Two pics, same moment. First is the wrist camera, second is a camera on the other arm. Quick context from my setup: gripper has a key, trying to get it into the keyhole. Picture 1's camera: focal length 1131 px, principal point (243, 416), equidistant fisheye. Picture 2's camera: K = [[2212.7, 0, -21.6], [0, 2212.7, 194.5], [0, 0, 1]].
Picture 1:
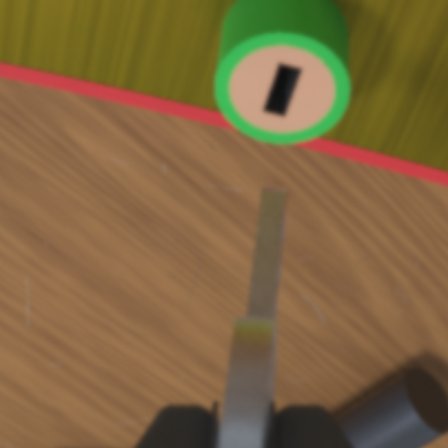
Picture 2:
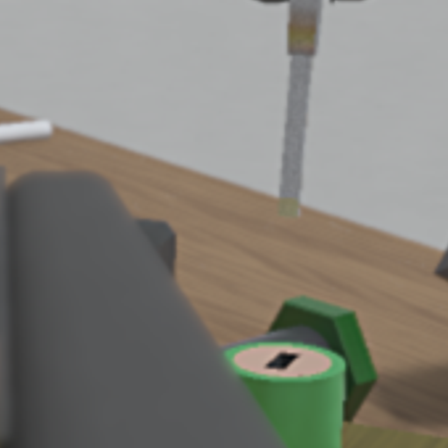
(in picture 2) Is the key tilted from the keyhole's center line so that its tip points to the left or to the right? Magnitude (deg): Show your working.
Tip at (288, 216)
20 mm back along its center line: (300, 72)
If it were straight, that would be at (293, 74)
The difference has a component of 6.7 px to the right
At about 7.35 px/mm, that's 6.7 / 7.35 = 0.9 mm
Its tail end leans asin(0.9 / 20) = 3° that way, so its tip points to the left
Final answer: left, 3 degrees
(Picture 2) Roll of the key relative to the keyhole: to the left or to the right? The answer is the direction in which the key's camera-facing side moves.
right
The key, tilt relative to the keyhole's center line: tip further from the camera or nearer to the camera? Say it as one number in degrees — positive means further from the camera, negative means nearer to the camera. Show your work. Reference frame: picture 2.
If it were straight, the key would be seen about 76° from end-on
It's seen about 83° from end-on
Its tail end leans 83 - 76 = 7° further from the camera, so its tip points nearer to the camera
Final answer: -7
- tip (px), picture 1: (275, 194)
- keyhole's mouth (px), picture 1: (282, 90)
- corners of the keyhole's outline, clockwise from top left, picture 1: (279, 62), (302, 68), (285, 117), (262, 111)
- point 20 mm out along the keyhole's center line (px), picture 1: (276, 187)
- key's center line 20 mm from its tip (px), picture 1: (260, 334)
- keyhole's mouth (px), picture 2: (282, 361)
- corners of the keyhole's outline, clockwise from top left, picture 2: (262, 367), (280, 351), (301, 354), (284, 371)
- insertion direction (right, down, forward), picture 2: [0.00, 0.97, 0.24]
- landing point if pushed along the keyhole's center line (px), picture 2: (282, 361)
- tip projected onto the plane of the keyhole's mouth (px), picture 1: (281, 90)
